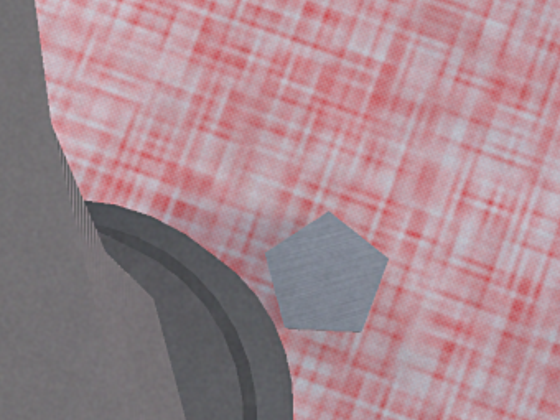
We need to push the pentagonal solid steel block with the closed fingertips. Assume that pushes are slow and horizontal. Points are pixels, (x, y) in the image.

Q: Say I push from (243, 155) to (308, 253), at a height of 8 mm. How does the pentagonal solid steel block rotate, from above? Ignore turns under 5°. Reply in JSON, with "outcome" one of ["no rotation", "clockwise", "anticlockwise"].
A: {"outcome": "no rotation"}
